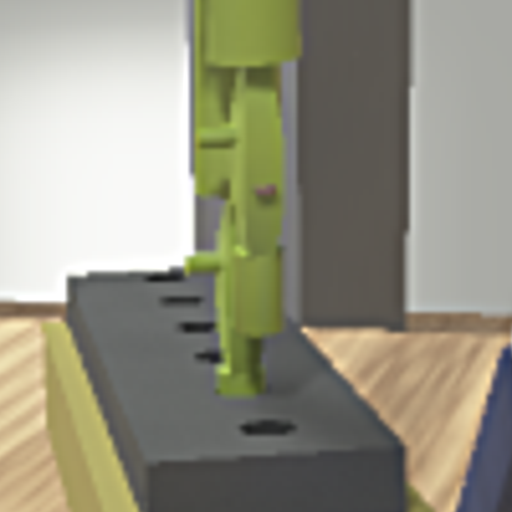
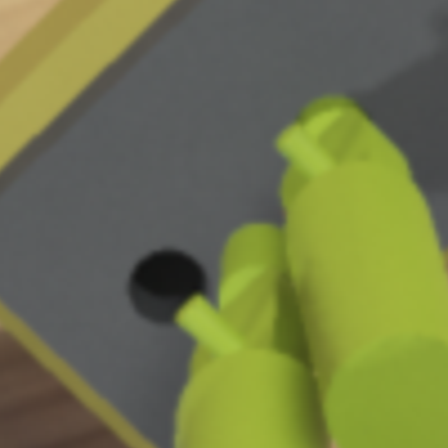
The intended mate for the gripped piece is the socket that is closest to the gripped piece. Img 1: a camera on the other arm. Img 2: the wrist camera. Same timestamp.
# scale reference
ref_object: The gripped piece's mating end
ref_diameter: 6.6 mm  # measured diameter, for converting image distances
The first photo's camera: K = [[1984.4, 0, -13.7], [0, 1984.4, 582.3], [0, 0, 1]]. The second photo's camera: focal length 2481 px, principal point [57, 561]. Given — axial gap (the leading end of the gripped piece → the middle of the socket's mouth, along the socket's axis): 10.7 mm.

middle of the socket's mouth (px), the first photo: [267, 428]
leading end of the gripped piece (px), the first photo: [259, 329]
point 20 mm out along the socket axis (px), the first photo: [266, 274]
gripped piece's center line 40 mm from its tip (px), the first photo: [253, 18]
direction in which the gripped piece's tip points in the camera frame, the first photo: [0.07, 0.92, 0.39]
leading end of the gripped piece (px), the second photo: [260, 257]
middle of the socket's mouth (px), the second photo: [168, 287]
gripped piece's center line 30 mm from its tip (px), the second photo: [255, 394]
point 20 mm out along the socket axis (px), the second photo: [171, 366]
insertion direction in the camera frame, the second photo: [0.03, -0.43, 0.90]
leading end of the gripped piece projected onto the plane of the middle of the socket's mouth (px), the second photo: [254, 220]
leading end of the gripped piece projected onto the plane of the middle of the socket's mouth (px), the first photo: [260, 408]
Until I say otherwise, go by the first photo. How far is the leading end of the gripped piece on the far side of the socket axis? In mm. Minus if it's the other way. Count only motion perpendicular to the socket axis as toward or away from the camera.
10.1
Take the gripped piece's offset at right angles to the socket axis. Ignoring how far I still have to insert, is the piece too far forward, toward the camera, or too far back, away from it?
It's too far back.
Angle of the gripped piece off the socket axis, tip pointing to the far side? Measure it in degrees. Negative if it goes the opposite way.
3.7
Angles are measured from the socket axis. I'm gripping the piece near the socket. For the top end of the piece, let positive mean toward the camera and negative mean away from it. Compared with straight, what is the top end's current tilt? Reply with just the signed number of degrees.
3.7
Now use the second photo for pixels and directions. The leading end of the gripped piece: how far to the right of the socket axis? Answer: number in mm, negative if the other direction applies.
8.5
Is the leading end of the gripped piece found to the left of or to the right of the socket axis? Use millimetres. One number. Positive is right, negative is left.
8.5
